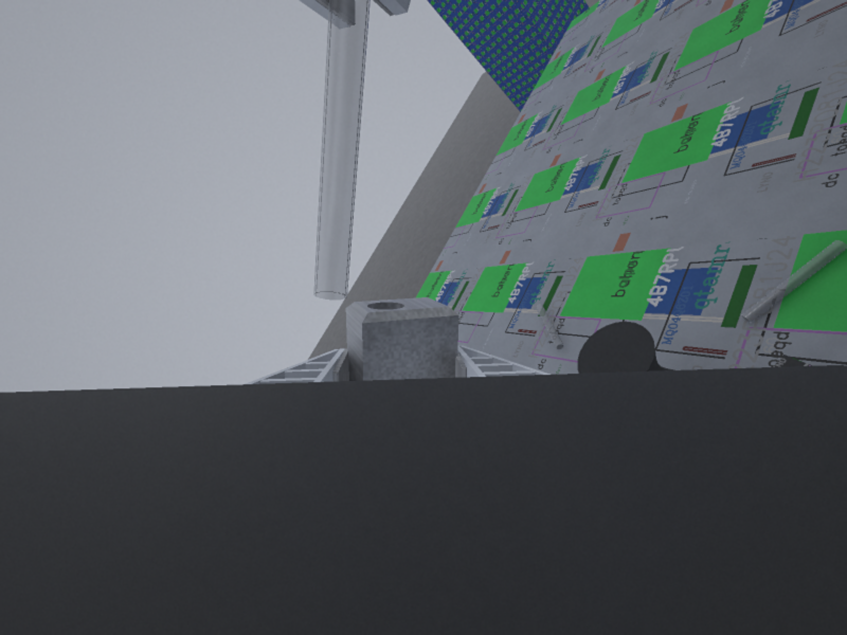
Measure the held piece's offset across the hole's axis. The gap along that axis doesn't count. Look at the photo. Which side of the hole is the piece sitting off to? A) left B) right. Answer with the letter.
A
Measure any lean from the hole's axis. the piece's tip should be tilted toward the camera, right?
yes
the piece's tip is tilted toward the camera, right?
no
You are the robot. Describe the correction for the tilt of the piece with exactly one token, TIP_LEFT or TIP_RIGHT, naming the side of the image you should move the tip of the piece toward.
TIP_RIGHT
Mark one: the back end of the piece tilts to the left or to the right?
right
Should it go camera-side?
No.
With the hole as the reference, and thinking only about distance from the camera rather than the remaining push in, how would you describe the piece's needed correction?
Further from the camera
